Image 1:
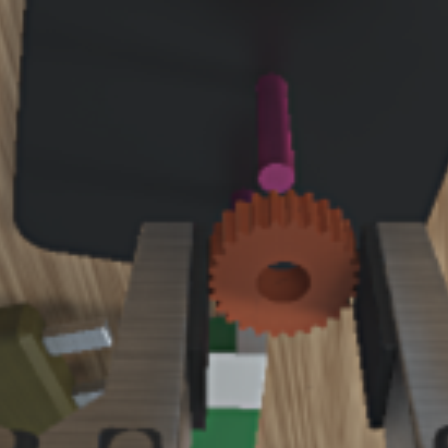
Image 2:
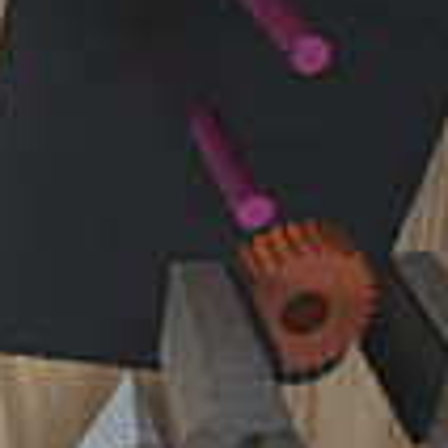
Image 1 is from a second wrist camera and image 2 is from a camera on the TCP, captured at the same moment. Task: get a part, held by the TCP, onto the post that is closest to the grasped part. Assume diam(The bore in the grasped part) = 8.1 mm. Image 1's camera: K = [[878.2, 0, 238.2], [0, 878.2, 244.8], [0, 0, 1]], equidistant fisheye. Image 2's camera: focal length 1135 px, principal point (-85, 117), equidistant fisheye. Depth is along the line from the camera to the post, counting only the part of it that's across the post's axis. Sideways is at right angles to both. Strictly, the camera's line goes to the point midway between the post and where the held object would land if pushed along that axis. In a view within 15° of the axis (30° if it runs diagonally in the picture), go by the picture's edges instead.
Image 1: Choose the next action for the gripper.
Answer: It's lined up and straight, so push it straight on.
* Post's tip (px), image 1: (276, 178)
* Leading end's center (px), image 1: (281, 250)
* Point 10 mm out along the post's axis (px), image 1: (278, 212)
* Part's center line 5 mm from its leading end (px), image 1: (283, 270)
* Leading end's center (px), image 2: (290, 284)
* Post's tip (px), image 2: (255, 212)
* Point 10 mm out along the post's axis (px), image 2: (272, 244)
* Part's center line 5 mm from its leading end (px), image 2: (300, 302)
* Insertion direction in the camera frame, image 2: [-0.02, -0.44, 0.90]
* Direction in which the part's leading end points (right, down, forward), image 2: [-0.02, -0.44, 0.90]
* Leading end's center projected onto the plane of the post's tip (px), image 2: (254, 215)
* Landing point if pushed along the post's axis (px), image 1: (277, 175)
